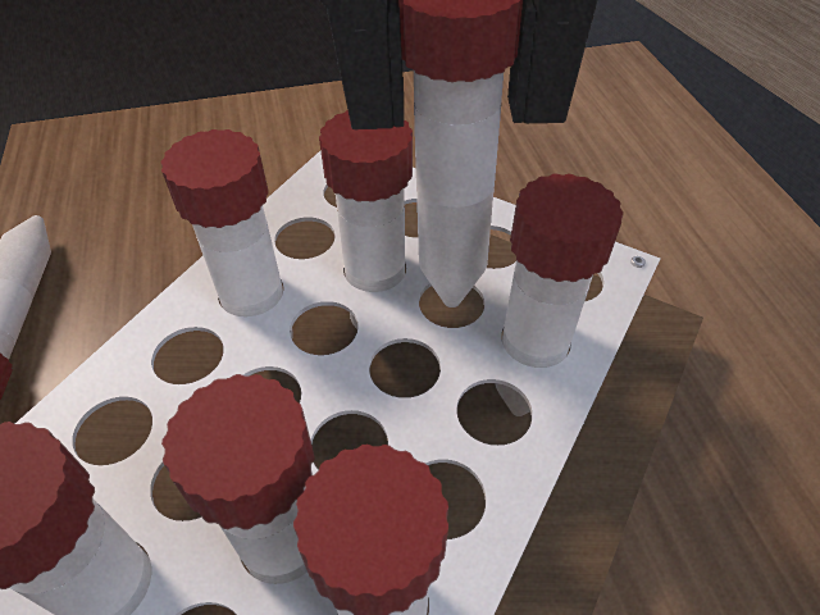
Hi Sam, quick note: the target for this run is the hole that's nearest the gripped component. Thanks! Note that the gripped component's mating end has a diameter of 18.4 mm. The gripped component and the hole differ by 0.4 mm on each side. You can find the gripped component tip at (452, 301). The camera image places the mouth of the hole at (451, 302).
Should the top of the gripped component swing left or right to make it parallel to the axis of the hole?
Right
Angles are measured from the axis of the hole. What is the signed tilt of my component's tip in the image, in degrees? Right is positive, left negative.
2°
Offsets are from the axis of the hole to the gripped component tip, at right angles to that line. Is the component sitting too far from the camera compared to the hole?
No
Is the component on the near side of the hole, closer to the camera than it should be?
Yes
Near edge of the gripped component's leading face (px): (451, 307)
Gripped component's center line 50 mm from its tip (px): (456, 156)
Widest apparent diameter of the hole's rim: 66 px
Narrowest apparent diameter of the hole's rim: 50 px
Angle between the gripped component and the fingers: 0°
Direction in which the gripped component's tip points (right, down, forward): [0.03, 0.66, 0.75]
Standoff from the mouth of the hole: 1.4 mm
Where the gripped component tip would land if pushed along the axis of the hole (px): (451, 304)
